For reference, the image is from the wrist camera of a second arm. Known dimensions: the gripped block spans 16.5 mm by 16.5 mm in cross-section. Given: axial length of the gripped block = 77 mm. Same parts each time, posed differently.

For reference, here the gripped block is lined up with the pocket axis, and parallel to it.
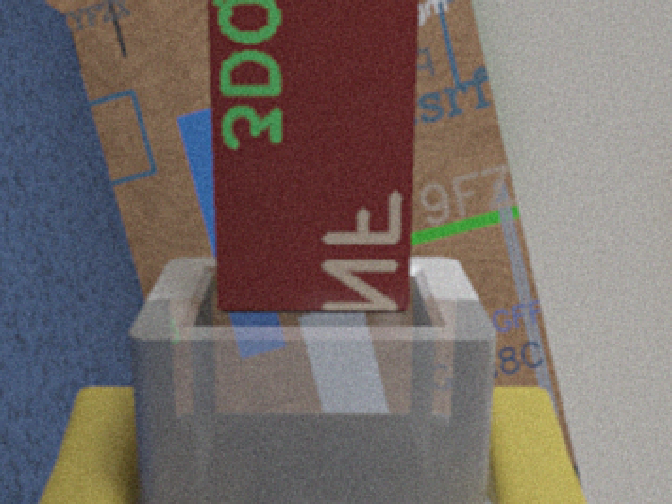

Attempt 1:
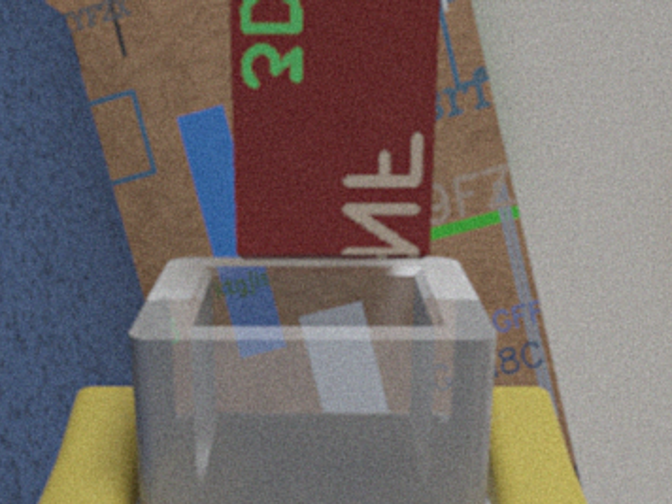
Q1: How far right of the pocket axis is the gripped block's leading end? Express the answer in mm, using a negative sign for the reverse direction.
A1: 1.7
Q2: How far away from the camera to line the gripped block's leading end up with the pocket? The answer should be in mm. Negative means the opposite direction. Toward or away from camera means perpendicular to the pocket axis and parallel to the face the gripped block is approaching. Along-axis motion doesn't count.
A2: -0.5
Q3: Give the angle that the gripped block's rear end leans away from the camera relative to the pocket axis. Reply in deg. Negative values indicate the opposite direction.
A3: 0
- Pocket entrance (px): x=313, y=293
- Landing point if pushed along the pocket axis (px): x=331, y=291
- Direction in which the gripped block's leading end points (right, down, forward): [0.00, 0.93, 0.38]

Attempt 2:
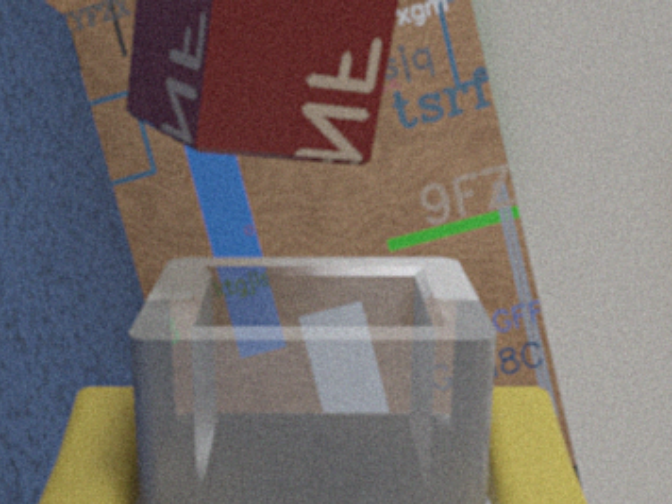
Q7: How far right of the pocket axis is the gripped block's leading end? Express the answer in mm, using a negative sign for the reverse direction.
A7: -6.1
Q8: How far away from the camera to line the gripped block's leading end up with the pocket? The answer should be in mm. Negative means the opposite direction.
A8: -1.0
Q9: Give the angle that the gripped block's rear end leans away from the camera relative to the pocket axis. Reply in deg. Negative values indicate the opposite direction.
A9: -1
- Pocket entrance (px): x=313, y=293
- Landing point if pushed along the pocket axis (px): x=247, y=291
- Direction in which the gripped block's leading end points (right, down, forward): [-0.16, 0.91, 0.39]

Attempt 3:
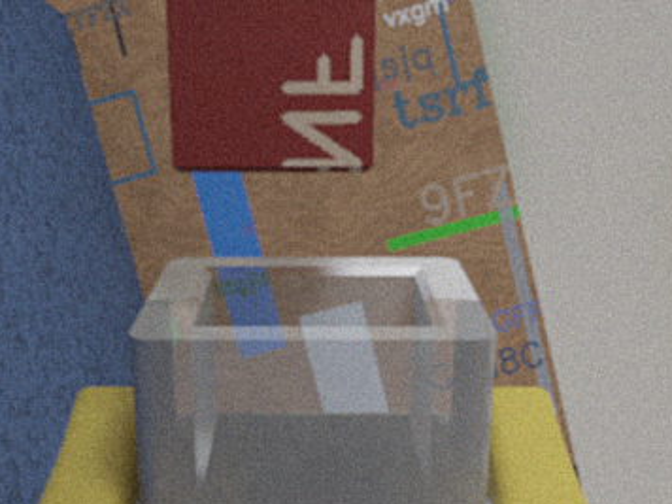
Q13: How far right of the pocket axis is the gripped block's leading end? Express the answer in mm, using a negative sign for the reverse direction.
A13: -3.3
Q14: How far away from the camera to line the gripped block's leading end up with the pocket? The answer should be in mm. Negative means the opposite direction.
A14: 0.1
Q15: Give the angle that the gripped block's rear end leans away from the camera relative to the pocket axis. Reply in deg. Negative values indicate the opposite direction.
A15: 5
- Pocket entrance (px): x=313, y=293
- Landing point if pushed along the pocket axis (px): x=277, y=293
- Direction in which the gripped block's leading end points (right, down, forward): [0.00, 0.96, 0.29]

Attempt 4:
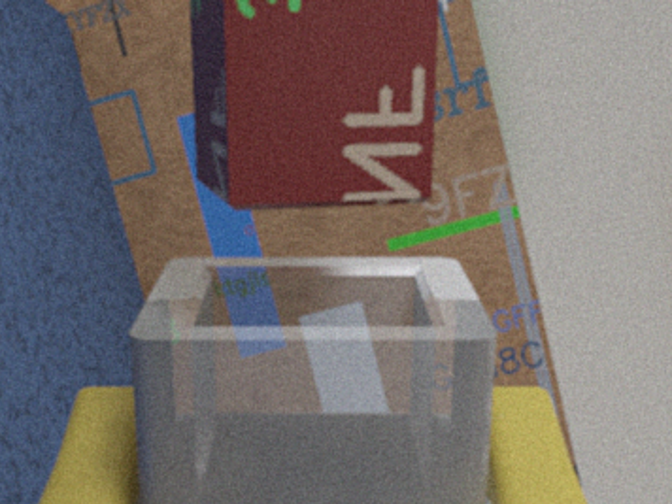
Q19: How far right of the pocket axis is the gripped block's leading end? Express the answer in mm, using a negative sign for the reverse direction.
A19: -0.5
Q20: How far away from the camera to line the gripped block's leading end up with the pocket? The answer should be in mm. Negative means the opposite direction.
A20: 4.8
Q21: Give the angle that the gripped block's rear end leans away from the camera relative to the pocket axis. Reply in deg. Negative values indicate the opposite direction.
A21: 1
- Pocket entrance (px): x=313, y=293
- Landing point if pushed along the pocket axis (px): x=307, y=306
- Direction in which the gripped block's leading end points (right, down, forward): [0.00, 0.93, 0.36]
